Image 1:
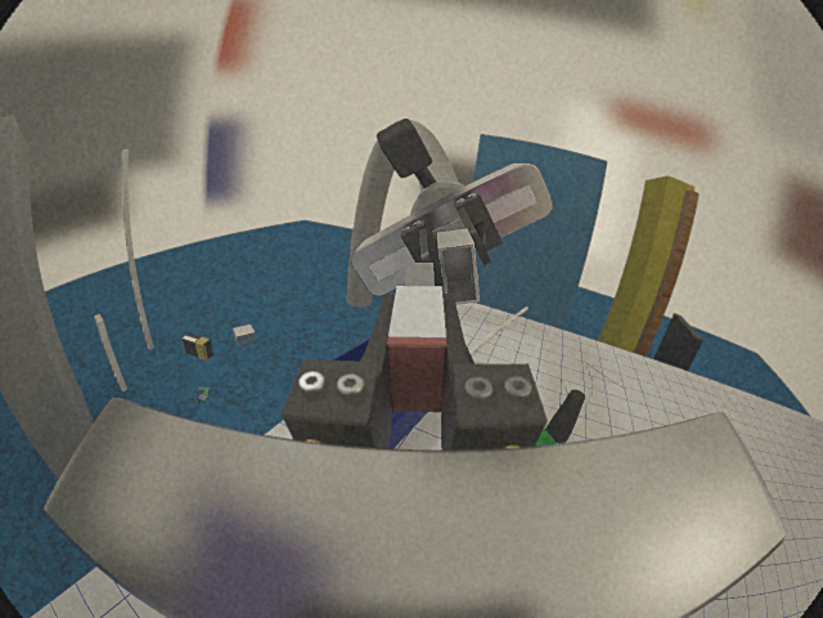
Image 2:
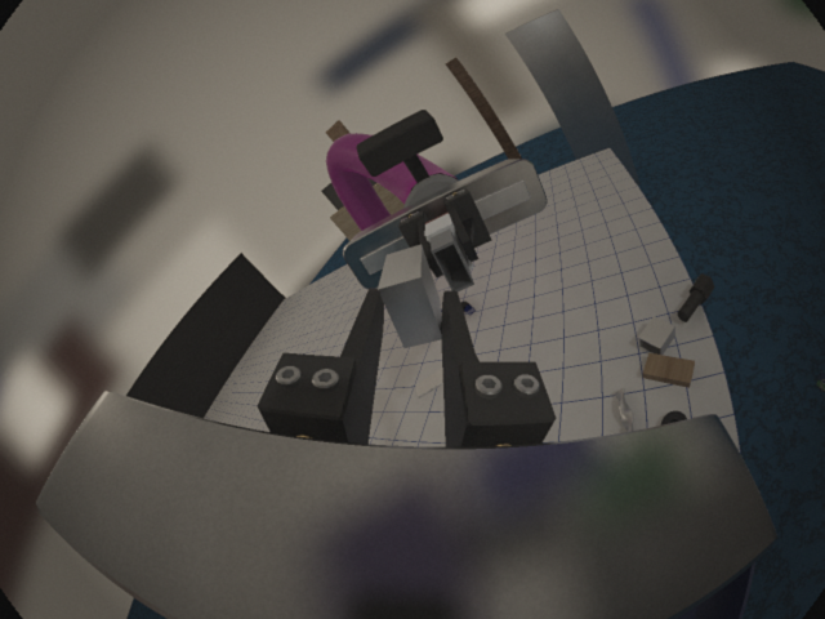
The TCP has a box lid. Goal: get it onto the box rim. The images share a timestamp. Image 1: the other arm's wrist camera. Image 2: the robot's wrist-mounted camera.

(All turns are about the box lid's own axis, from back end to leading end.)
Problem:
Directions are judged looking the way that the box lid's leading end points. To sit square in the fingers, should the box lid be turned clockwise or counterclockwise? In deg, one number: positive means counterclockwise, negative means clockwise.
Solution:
-20

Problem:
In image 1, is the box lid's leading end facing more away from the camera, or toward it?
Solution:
Toward

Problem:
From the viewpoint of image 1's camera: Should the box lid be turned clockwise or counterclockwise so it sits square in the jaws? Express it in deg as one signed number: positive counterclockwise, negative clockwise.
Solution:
20

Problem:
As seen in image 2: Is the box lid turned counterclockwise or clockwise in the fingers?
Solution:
Counterclockwise

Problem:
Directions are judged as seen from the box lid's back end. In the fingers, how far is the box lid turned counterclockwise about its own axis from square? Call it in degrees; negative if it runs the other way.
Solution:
20

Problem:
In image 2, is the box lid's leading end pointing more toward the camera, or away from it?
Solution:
Away
